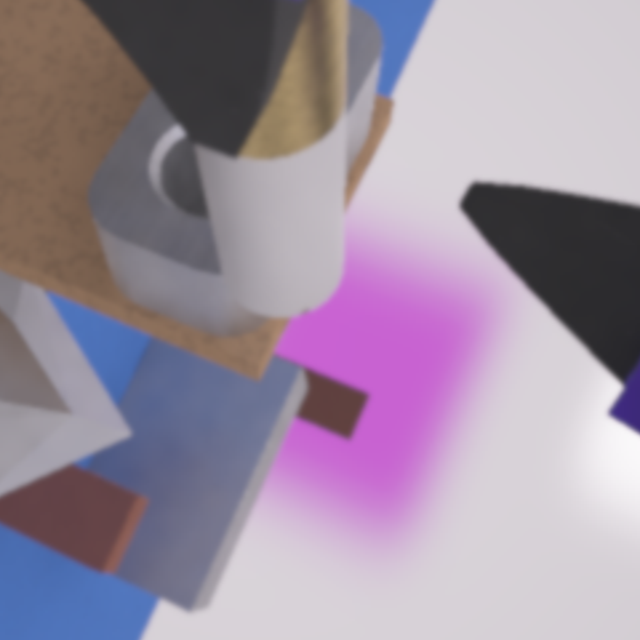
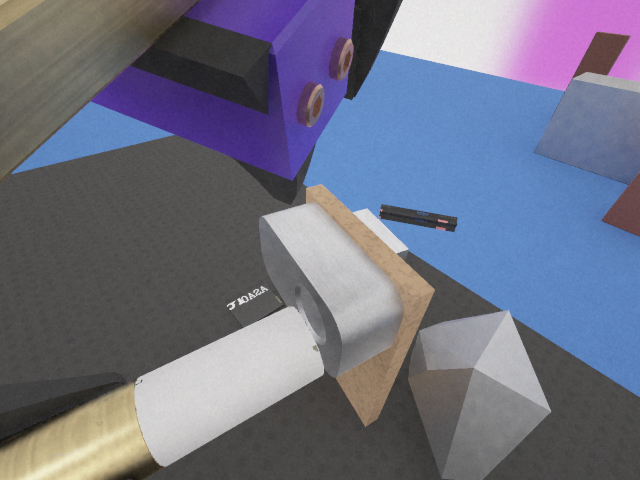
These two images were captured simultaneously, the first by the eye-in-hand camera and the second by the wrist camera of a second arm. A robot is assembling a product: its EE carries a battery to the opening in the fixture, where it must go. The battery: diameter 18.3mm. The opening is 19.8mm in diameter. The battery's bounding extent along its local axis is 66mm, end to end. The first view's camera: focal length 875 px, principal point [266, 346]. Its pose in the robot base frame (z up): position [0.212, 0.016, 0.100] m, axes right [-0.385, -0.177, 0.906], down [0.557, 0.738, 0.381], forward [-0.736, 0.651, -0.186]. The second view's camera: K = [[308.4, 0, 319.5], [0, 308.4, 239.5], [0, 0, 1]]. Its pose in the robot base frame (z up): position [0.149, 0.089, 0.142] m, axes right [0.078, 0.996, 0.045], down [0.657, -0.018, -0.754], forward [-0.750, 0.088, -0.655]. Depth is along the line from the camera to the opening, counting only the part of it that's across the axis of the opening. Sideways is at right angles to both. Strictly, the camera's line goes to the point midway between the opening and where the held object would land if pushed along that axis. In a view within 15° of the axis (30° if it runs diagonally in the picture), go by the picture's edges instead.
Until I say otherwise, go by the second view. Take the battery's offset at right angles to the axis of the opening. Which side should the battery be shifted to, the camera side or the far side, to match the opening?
The far side, 29.4 mm.
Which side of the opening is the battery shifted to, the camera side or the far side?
The camera side, 29.4 mm.
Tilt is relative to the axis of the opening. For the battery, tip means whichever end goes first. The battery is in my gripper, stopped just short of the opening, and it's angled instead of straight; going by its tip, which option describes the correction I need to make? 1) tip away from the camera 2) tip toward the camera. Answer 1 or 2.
1
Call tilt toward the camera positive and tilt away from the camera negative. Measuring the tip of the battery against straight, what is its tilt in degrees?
+4°
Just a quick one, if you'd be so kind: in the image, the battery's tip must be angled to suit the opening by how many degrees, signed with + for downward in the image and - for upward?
+2°
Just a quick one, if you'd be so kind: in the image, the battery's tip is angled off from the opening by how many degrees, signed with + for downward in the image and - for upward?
-2°
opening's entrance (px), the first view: [214, 166]
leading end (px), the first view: [282, 265]
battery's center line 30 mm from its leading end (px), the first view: [269, 132]
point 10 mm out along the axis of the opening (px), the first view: [210, 129]
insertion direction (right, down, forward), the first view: [0.01, 0.43, 0.90]
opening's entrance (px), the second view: [309, 314]
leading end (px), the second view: [306, 339]
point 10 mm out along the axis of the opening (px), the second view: [283, 325]
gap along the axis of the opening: 12.2 mm
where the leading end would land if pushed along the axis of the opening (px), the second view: [347, 319]
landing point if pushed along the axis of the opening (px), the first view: [281, 303]
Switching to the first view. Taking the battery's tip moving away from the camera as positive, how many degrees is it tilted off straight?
-2°
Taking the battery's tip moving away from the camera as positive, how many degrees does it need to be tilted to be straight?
2°
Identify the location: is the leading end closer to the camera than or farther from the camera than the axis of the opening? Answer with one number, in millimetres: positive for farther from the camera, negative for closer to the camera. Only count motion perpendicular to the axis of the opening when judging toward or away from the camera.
-28.2
